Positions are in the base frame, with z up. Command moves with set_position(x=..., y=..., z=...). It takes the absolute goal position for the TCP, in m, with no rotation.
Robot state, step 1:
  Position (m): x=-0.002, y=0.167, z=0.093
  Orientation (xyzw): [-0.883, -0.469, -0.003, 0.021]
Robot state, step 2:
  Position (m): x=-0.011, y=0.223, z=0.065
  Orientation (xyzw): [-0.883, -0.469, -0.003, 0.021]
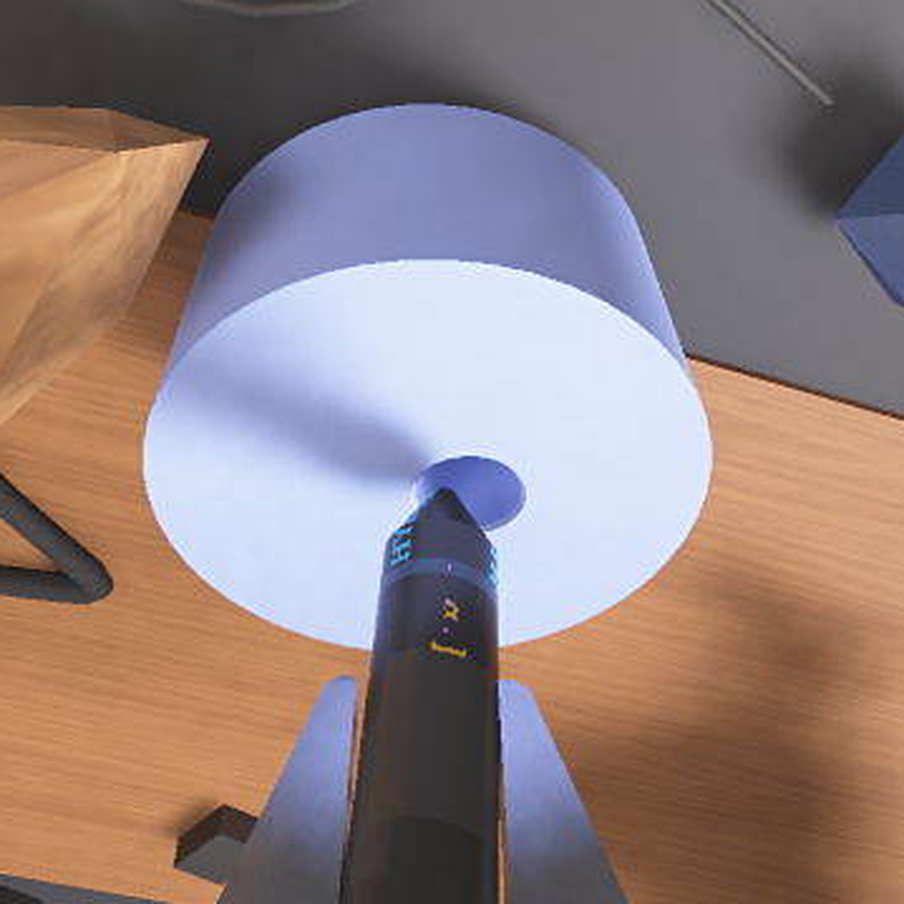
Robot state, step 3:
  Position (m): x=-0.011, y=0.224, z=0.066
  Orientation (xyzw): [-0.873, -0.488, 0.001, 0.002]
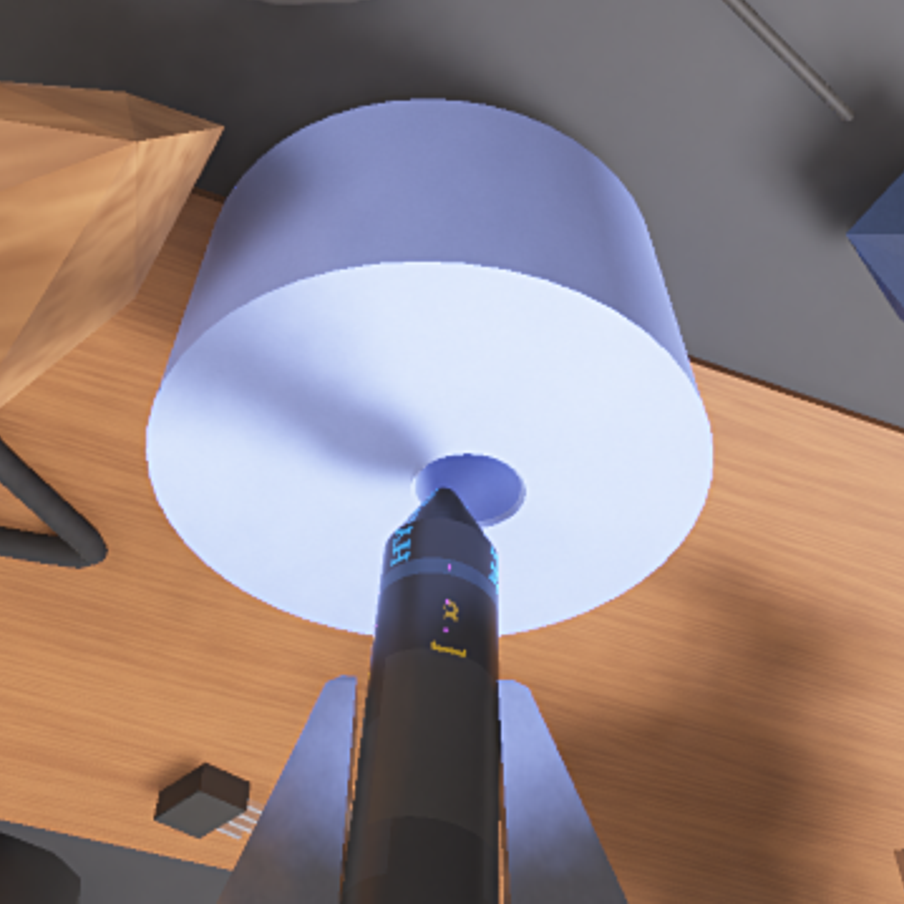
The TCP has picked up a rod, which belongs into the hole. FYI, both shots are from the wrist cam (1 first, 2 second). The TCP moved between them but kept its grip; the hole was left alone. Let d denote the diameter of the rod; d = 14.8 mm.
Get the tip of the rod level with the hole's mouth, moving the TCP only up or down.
set_position(x=-0.011, y=0.224, z=0.064)
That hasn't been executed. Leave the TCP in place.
set_position(x=-0.011, y=0.224, z=0.066)
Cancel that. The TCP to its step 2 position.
set_position(x=-0.011, y=0.223, z=0.065)
